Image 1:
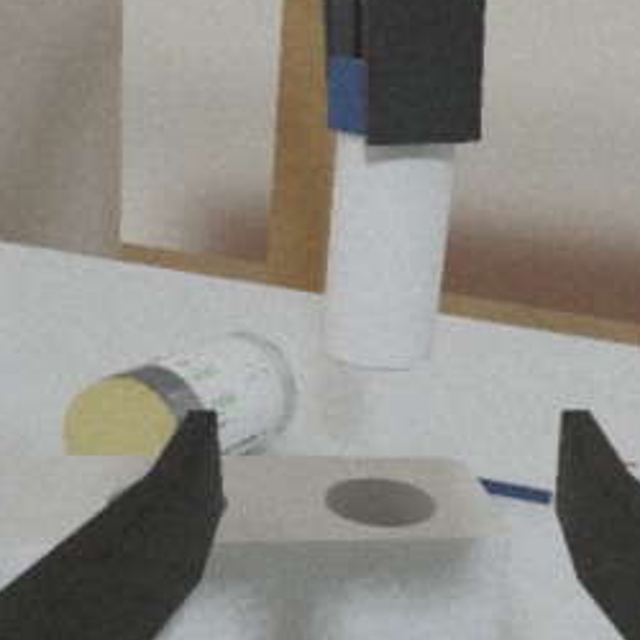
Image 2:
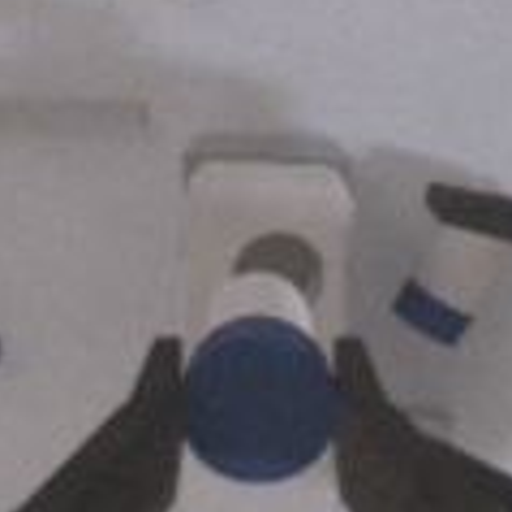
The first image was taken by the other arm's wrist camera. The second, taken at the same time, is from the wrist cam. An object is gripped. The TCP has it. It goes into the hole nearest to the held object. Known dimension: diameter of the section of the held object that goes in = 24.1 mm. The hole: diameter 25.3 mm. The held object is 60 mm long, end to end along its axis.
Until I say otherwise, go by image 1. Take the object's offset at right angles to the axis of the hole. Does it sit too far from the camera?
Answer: Yes.
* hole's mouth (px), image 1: [380, 501]
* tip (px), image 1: [376, 355]
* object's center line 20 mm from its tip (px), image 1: [385, 264]
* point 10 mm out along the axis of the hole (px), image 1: [384, 460]
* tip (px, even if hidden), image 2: [258, 320]
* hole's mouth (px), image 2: [278, 278]
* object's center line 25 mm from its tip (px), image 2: [258, 352]
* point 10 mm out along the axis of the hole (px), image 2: [279, 287]
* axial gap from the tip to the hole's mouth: 32 mm
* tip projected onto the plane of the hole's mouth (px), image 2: [258, 287]
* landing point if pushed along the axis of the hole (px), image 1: [363, 491]
